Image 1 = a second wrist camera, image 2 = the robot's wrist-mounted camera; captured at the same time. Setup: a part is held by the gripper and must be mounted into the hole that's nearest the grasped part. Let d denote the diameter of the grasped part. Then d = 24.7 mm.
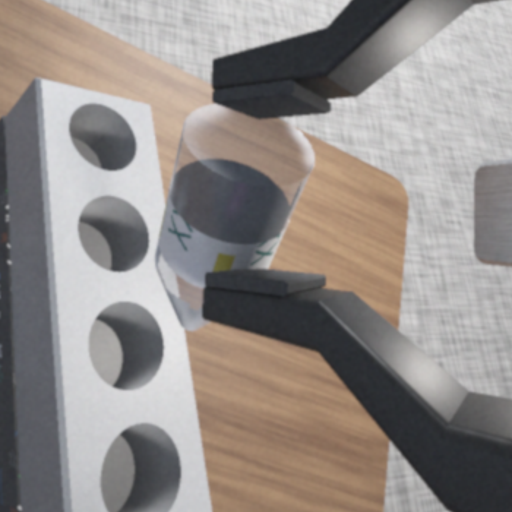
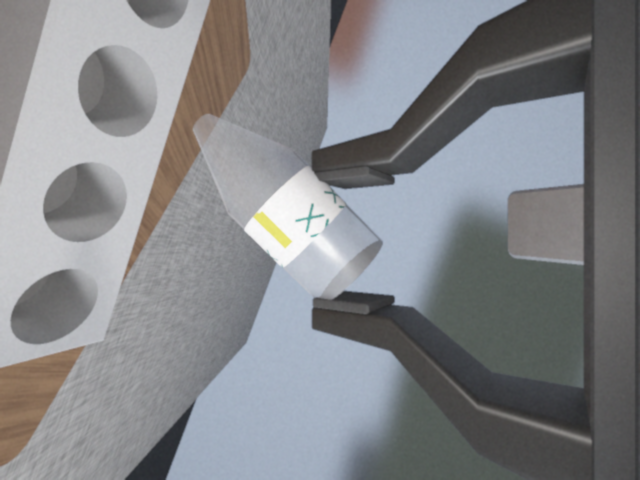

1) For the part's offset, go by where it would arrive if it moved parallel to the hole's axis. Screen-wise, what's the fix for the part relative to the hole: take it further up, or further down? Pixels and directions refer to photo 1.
Take it further down on the screen.
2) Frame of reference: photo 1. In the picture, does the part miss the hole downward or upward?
It misses upward in the picture.
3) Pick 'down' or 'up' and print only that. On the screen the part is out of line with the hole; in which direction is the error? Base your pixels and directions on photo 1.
up
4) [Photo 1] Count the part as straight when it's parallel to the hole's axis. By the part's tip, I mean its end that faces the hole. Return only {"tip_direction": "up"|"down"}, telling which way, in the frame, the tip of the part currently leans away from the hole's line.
{"tip_direction": "down"}
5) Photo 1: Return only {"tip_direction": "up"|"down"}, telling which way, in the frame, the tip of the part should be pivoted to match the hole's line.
{"tip_direction": "up"}
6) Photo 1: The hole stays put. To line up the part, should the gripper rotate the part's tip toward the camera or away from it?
Rotate the tip 16° toward the camera.
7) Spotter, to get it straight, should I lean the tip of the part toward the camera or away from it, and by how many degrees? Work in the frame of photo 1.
Toward the camera, 16°
